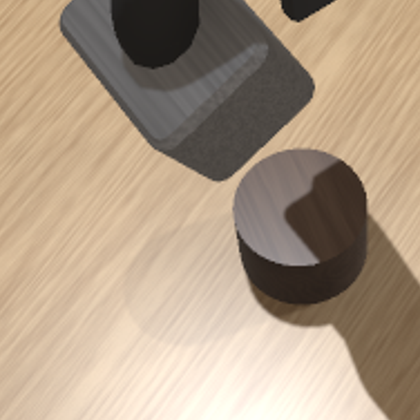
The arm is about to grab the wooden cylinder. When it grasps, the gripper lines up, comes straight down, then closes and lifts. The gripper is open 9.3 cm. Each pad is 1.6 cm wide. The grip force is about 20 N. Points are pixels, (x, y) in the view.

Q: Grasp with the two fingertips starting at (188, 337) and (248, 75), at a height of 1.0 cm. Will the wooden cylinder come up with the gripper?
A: No
